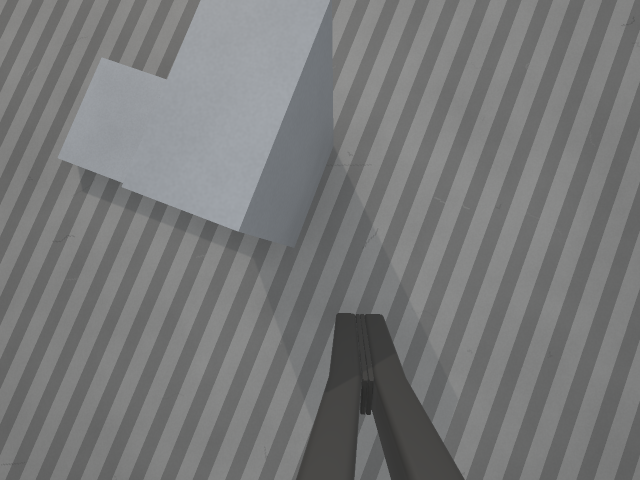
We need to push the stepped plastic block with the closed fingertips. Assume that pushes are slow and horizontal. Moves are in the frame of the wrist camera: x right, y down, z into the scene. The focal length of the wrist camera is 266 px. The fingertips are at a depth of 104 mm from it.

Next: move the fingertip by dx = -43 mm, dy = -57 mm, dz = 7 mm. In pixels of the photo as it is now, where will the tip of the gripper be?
(252, 186)

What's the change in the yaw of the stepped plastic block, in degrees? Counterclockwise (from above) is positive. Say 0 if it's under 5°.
-9
